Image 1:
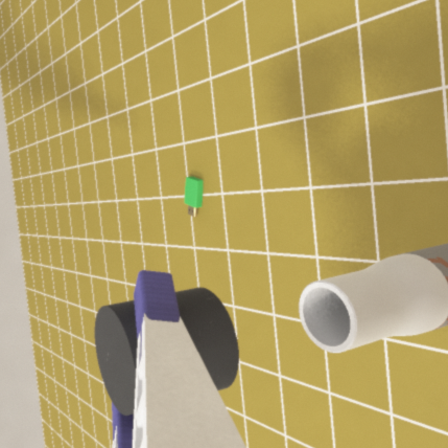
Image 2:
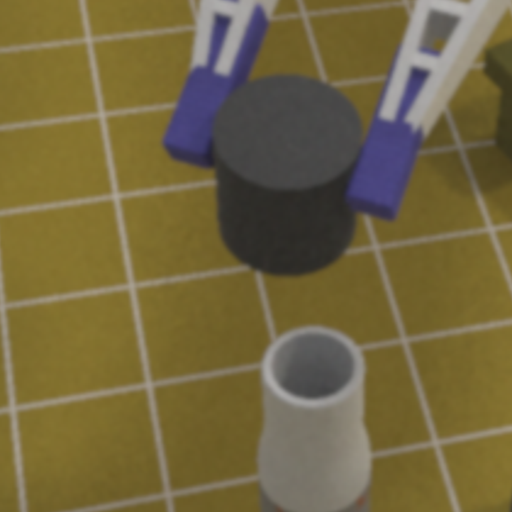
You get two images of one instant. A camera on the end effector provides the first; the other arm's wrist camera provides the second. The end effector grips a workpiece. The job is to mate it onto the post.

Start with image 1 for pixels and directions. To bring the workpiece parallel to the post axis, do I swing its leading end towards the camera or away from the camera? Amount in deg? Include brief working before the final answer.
Leading end at (210, 337)
20 mm back along its center line: (131, 355)
If it were straight, that would be at (135, 357)
The difference has a component of 3.9 px away from the camera
At about 2.03 px/mm, that's 3.9 / 2.03 = 1.9 mm
Its back end leans asin(1.9 / 20) = 5° that way, so its leading end points towards the camera
=> Away, 5°
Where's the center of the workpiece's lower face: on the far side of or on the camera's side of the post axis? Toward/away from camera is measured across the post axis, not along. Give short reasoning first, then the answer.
Image 1: leading end at (210, 337), post at (325, 316)
Image 2: leading end at (287, 221), post at (313, 365)
Let g be the gap along the axis, d the offset away from image 1's camera, and s the offset downward in image 1
s ≈ -2.6 mm
In image 1 it looks 25.4 mm out along the axis: 0.71 g + 0.71 d + 0.01 s = 25.4
In image 2 it looks 24.7 mm out along the axis: 0.6 g - 0.69 d + 0.41 s = 24.7
Solving: g = 39.1 mm, d = -3.3 mm
=> Camera's side
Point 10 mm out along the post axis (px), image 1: (297, 324)
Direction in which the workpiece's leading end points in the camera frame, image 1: [0.93, -0.13, 0.34]
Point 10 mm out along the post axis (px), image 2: (312, 333)
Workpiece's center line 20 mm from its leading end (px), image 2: (288, 146)
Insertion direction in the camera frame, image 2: [-0.09, 0.64, 0.76]
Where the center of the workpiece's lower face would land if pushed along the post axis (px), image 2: (292, 359)
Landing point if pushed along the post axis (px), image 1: (331, 304)
